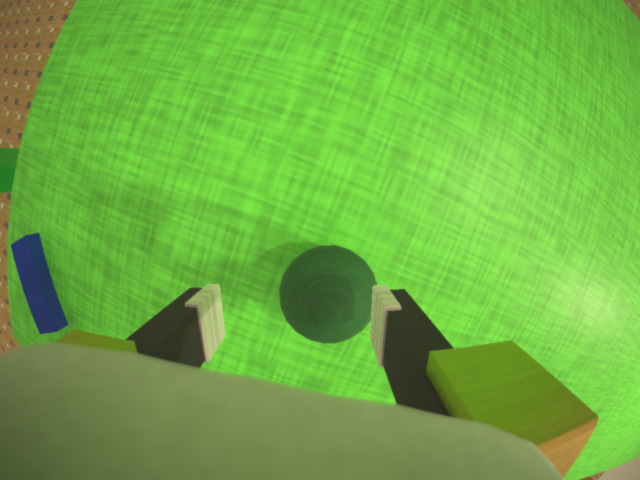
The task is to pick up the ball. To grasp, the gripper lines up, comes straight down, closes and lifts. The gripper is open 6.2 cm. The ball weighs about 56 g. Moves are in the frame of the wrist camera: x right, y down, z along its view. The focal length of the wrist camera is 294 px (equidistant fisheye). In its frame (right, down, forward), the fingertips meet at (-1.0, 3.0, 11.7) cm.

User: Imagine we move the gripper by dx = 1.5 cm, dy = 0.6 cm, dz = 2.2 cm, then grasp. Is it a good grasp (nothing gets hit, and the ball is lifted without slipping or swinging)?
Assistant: No.

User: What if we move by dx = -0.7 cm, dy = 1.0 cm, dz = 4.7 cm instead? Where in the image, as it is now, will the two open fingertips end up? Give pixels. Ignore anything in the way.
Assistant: (237, 308) and (344, 309)

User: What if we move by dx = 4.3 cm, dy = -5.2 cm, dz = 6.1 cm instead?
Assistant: (323, 204) and (421, 205)

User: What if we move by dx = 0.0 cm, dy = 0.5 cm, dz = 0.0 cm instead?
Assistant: (223, 321) and (370, 324)

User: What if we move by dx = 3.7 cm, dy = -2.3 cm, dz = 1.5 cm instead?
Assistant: (310, 256) and (440, 255)
